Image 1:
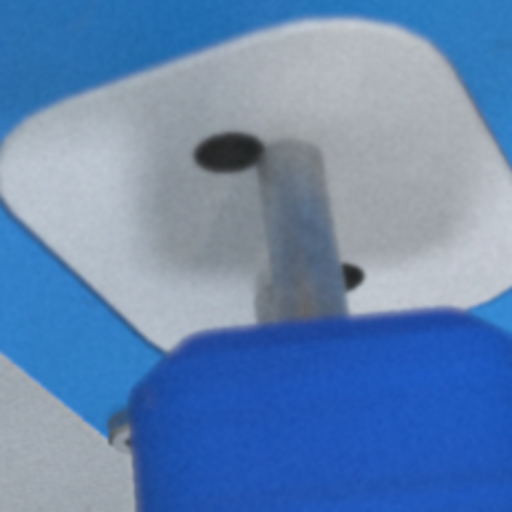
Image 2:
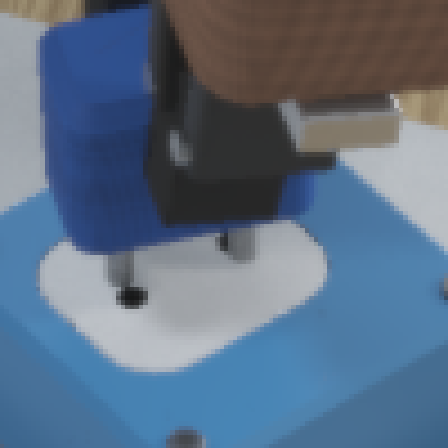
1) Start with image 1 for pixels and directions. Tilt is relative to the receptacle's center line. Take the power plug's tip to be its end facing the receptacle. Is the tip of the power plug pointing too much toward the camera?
Yes
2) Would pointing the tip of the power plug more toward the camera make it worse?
Yes
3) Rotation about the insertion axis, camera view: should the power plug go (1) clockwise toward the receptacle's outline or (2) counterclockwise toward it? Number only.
2
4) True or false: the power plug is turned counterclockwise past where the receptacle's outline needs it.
False
